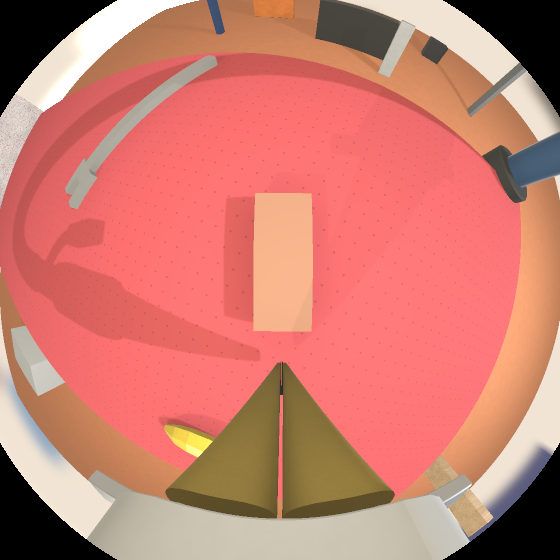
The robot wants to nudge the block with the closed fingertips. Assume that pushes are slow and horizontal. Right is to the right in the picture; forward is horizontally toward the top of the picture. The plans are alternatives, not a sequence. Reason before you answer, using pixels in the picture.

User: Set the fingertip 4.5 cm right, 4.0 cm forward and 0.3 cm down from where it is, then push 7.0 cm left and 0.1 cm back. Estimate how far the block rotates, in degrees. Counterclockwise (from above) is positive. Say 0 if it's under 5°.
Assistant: Center of mass: (283, 261)
Path: (350, 309) to (244, 311)
Looking along the push, its line passes 3.2 cm left of the center of mass.
Pushing on the left turns it clockwise.
Answer: -44

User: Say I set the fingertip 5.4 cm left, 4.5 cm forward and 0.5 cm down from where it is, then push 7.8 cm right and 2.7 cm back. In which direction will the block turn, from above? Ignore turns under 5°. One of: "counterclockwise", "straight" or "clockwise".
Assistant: Center of mass: (283, 261)
Path: (202, 301) to (317, 341)
Looking along the push, its line passes 4.3 cm right of the center of mass.
Pushing on the right turns it counterclockwise.
Answer: counterclockwise
